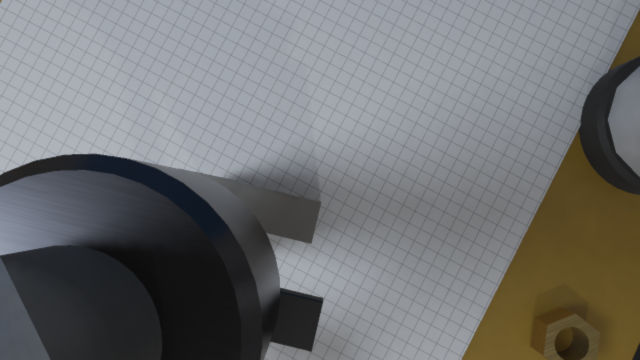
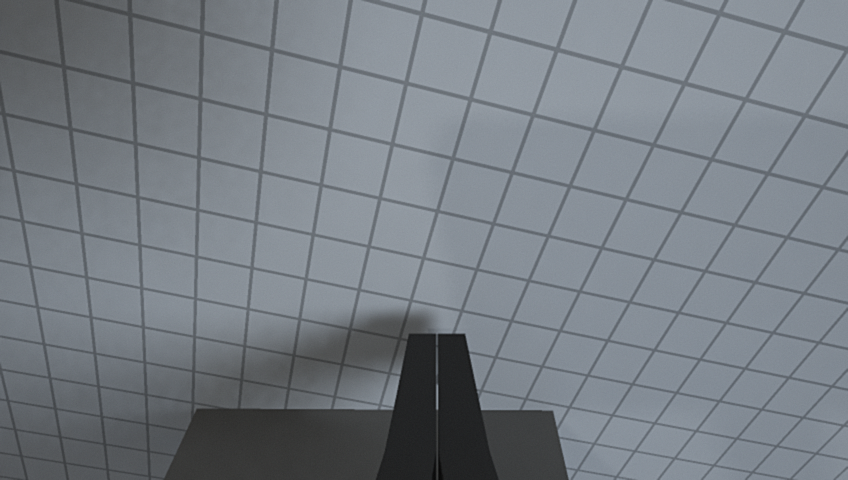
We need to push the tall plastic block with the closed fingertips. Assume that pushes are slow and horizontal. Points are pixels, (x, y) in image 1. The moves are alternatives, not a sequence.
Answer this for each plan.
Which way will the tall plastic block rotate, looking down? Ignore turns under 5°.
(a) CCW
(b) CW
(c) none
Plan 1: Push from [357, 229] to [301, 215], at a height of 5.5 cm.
c
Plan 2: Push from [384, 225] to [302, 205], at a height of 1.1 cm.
c
